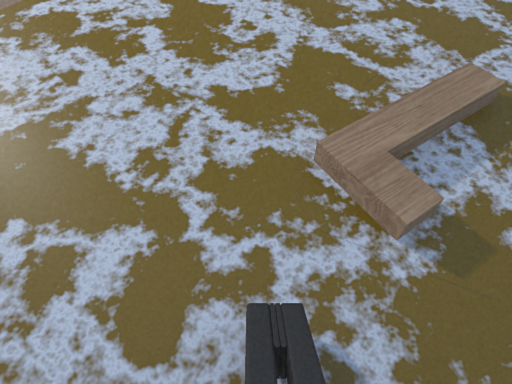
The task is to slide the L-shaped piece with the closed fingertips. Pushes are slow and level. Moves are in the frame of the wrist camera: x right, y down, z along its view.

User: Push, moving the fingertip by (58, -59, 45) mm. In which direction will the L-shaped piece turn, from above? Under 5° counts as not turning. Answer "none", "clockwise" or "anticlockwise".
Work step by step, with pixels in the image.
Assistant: The push goes from (274, 317) to (376, 181).
In the image, it goes mostly up.
The center of mass is at (410, 133).
The push's line passes through the center of mass.
Pushing up, through the center of mass, slides it with almost no turn.
Answer: none

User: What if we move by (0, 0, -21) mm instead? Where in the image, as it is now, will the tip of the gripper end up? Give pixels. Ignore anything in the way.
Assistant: (277, 336)

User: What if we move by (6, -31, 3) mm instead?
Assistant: (289, 242)

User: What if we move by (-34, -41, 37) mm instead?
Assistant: (206, 215)

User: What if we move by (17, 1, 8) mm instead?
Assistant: (313, 312)

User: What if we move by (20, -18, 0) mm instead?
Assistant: (322, 274)
